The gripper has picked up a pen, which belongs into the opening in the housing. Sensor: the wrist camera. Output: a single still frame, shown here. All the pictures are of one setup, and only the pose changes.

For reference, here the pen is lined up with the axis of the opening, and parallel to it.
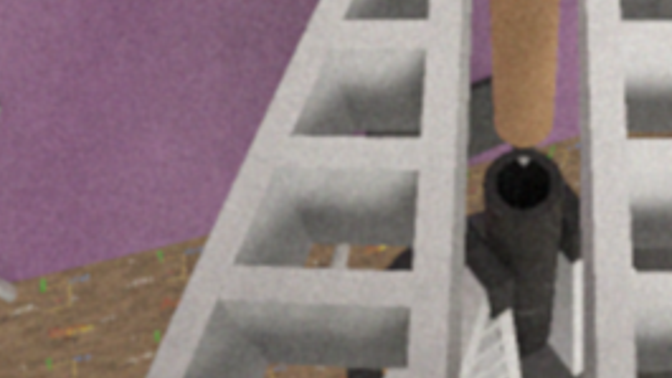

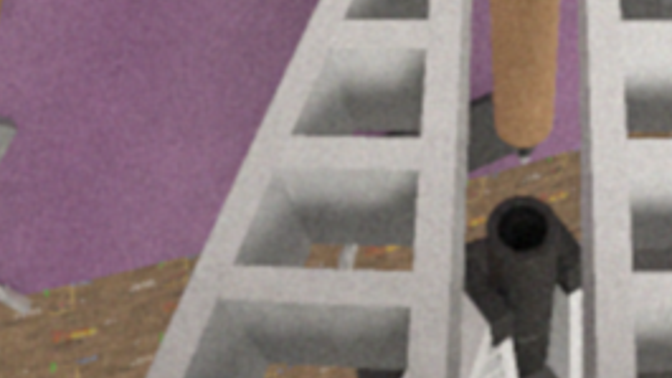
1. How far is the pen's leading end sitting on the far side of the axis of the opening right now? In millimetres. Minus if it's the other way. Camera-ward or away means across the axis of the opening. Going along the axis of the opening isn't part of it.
0.1

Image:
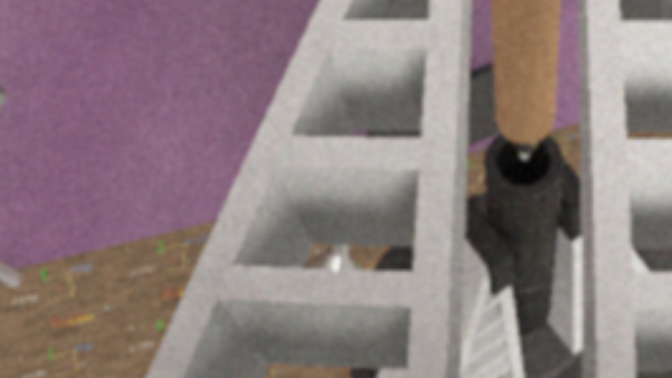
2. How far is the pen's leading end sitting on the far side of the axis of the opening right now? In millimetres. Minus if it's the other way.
-4.3

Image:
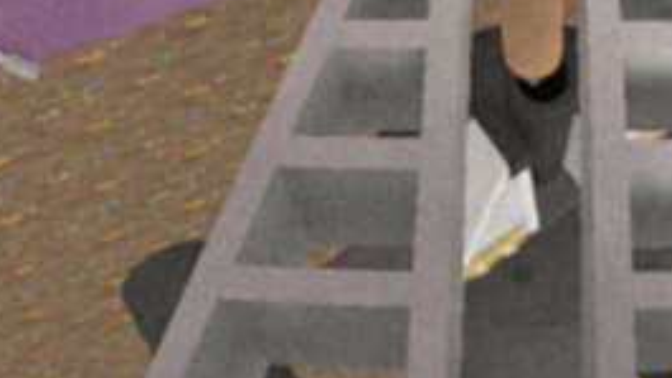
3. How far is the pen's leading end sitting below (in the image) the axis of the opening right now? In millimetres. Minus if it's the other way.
3.2

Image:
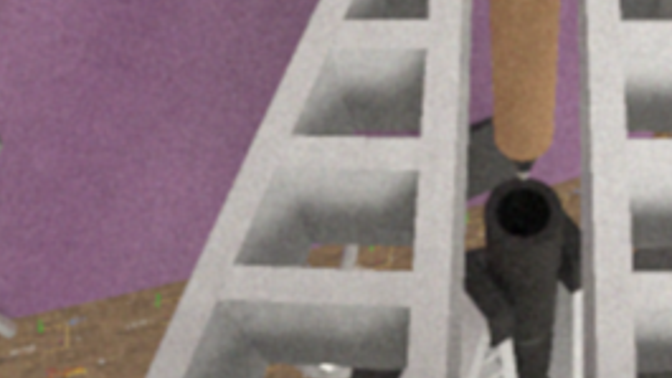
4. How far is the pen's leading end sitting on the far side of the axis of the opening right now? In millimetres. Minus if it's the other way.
-0.1
